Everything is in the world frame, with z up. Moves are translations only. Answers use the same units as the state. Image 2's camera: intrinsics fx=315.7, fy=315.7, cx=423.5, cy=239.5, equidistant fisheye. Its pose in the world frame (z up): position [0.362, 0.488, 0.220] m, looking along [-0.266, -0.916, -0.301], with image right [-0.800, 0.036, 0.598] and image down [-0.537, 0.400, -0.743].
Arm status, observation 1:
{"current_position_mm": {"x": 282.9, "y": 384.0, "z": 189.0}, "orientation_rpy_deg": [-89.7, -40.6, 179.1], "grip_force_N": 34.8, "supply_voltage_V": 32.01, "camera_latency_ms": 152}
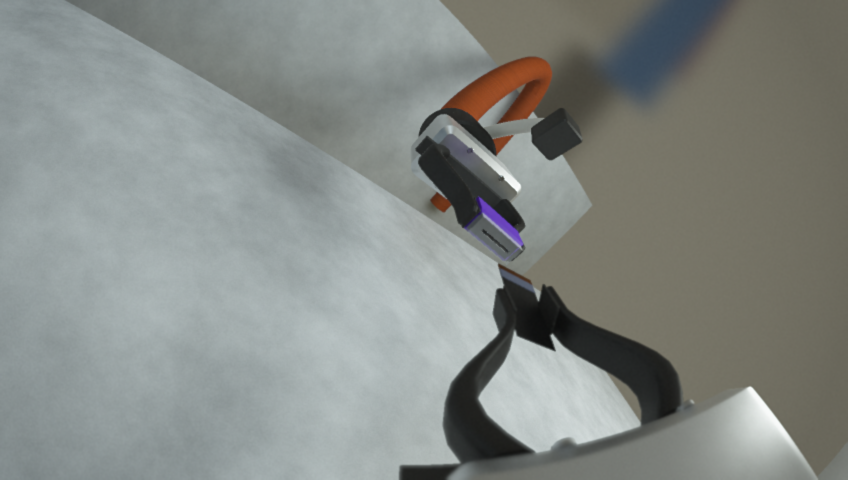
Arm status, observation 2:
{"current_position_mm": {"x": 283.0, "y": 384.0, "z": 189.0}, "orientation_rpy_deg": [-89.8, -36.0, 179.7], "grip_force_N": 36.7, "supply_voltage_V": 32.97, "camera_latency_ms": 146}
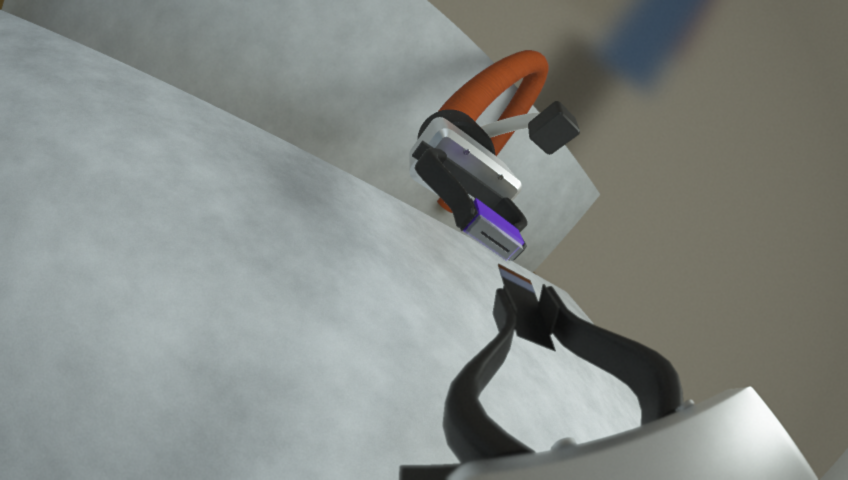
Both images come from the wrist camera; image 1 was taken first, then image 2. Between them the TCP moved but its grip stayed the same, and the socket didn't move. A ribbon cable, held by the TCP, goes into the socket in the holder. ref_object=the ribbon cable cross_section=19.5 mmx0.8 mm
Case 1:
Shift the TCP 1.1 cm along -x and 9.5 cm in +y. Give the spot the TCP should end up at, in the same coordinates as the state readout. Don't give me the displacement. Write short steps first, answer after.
Now at {"x": 283.0, "y": 384.0, "z": 189.0}
Move by {"x": -11.0, "y": 95.0, "z": 0.0}
x: 283.0 - 11.0 = 272.0
y: 384.0 + 95.0 = 479.0
z: 189.0 + 0.0 = 189.0
Final answer: {"x": 272.0, "y": 479.0, "z": 189.0}

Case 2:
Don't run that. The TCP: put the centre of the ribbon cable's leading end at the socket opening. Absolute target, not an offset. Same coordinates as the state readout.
{"x": 287.7, "y": 357.8, "z": 190.0}
